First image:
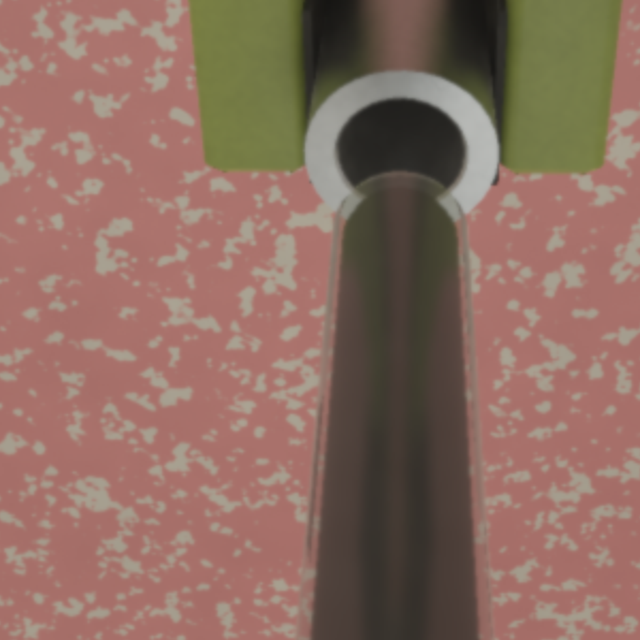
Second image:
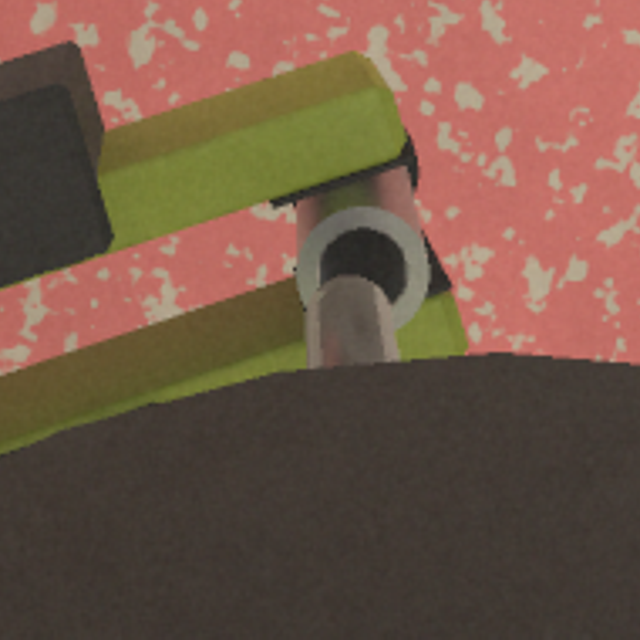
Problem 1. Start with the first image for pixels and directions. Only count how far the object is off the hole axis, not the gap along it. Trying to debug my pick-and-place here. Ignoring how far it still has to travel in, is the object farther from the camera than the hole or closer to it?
Closer
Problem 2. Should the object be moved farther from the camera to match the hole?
Yes
